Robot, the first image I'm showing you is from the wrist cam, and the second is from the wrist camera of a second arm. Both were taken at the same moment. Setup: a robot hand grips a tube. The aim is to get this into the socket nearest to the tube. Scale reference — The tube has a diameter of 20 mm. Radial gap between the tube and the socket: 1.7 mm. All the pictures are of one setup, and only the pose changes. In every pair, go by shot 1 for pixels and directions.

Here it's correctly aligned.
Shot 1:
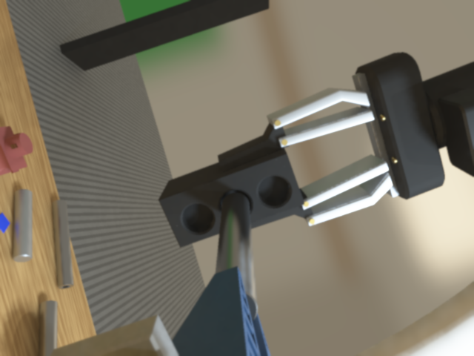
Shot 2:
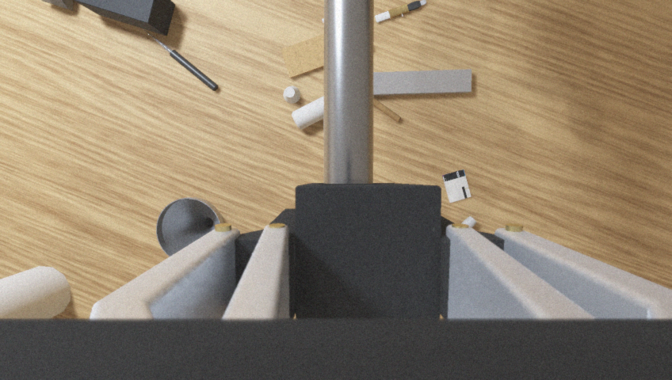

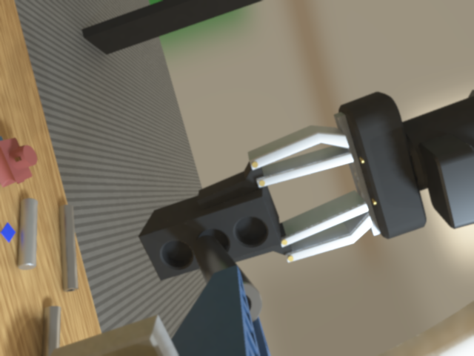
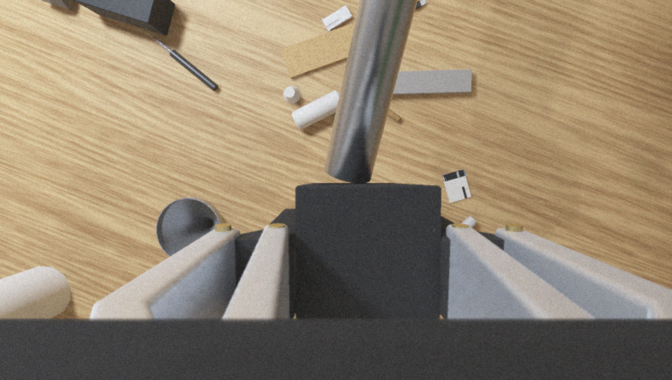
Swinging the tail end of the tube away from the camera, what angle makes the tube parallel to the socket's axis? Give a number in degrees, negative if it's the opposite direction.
21
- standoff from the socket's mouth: 4.1 mm

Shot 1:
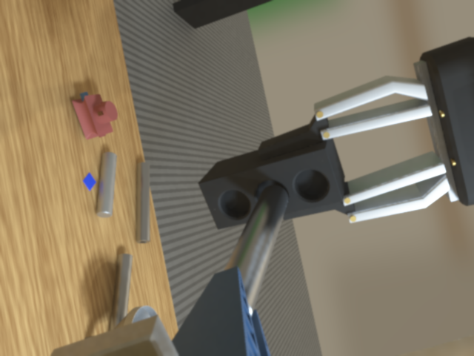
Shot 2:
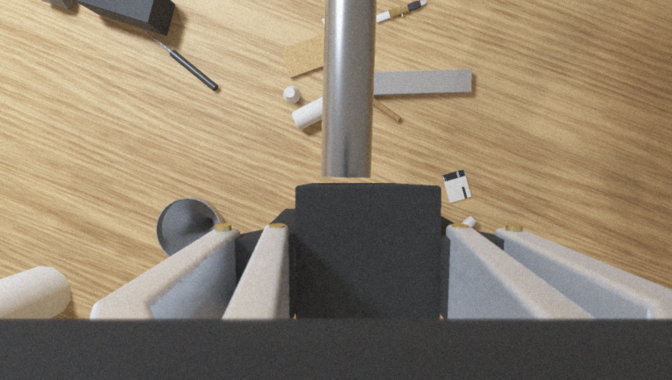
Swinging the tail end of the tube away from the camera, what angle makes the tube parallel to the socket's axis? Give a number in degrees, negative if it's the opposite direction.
3
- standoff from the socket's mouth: 2.8 mm

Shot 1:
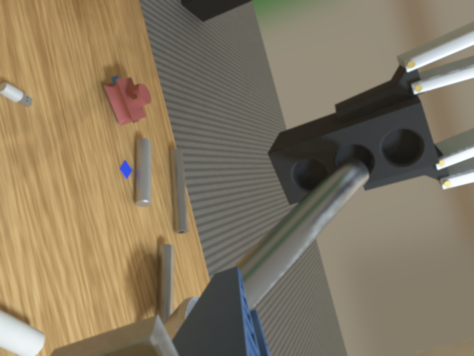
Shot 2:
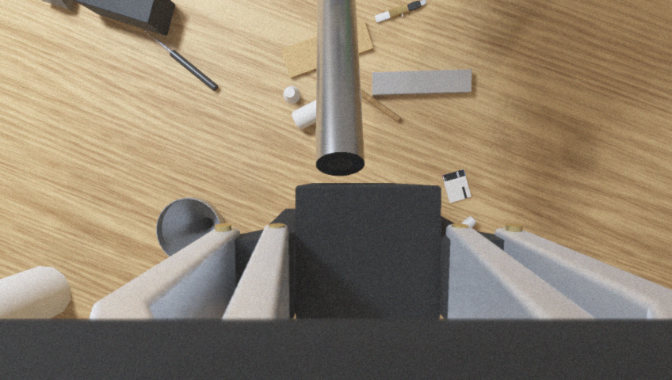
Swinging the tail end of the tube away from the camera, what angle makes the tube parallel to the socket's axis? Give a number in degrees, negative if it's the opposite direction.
-11
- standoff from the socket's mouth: 7.7 mm
